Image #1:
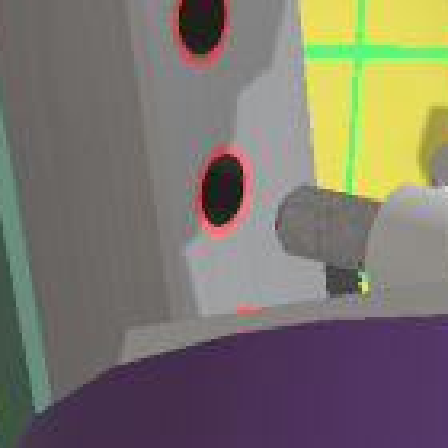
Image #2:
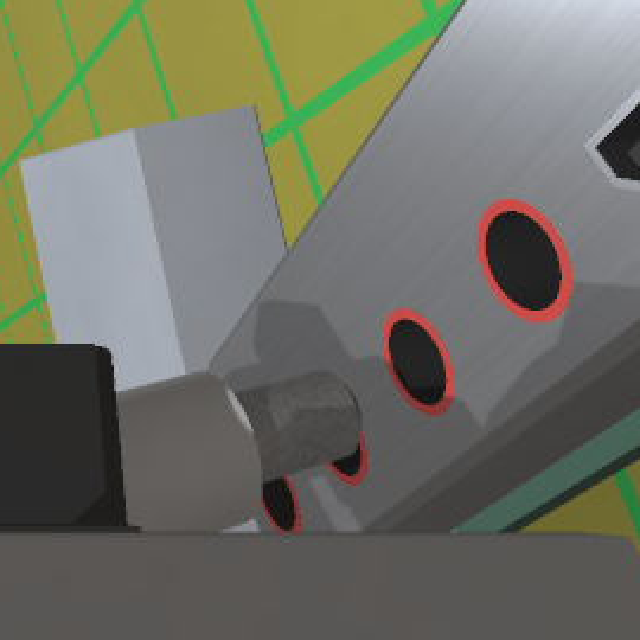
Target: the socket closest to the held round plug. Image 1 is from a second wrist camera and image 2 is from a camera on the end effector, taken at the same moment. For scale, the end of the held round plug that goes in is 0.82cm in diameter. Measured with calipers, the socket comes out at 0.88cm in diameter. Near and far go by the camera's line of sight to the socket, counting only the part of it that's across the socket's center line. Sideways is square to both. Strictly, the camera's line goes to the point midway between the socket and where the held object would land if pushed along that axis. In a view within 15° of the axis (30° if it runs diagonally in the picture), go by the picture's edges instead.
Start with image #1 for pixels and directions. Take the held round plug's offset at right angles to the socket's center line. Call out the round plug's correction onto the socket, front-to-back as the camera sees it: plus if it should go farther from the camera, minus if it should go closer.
+2 mm

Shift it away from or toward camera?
Away

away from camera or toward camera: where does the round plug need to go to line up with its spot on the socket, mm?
away from camera, 2 mm

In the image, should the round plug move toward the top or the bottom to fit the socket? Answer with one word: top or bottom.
top

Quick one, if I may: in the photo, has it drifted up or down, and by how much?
Down, 2 mm

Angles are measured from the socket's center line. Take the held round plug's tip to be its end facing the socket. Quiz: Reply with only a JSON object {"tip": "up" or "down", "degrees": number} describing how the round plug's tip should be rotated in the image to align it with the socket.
{"tip": "down", "degrees": 4.0}

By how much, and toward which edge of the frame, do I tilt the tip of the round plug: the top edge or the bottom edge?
4.0° toward the bottom edge

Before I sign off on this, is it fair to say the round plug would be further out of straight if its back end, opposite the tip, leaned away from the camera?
Yes
